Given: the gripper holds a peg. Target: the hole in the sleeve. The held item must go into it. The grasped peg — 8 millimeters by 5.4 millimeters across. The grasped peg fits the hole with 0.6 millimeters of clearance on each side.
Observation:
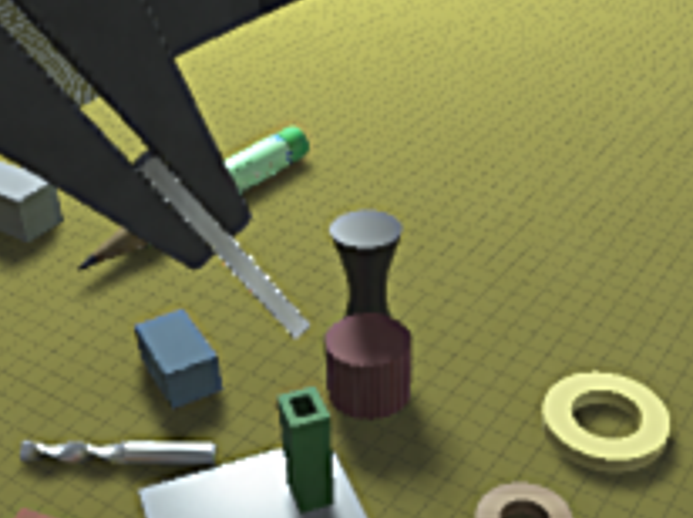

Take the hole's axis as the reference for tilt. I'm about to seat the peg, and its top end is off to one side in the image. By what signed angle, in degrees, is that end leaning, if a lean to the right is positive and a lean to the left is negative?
-32°
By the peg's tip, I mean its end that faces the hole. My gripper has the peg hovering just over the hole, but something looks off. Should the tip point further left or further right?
Further left.
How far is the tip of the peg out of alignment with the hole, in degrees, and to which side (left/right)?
32 degrees, right
